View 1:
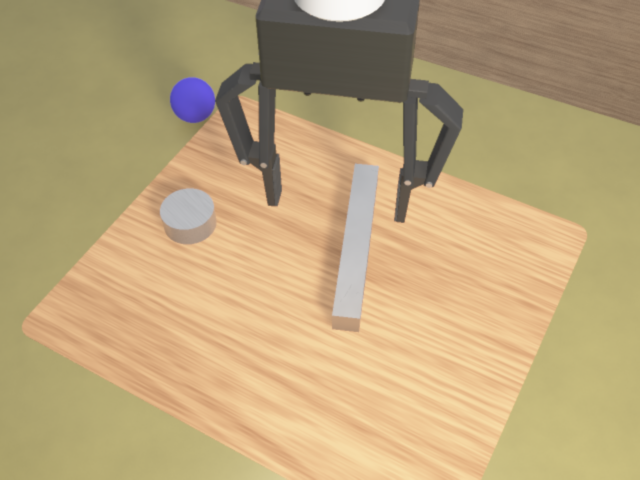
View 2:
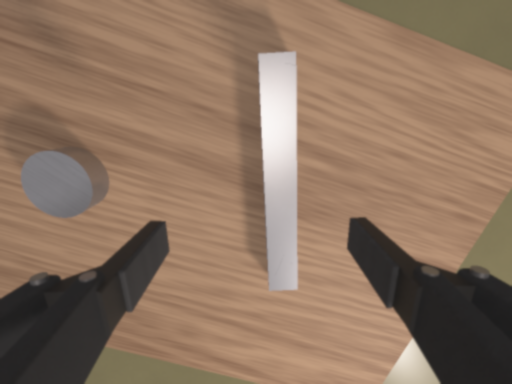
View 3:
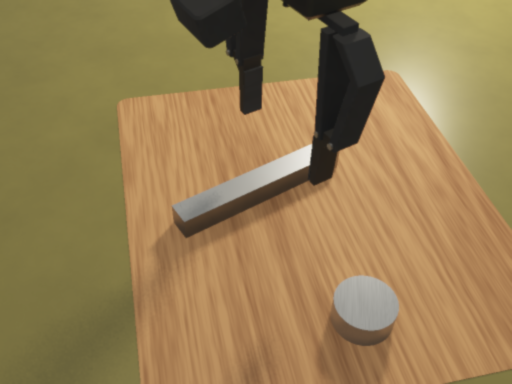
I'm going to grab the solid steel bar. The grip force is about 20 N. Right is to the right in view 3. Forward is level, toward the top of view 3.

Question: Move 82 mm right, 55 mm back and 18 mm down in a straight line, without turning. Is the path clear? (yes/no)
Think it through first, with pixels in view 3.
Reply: Path of the gripper's tip: (283, 142) to (392, 209)
Height above the table: 66 mm to 48 mm
Nothing is in the way.
Answer: yes
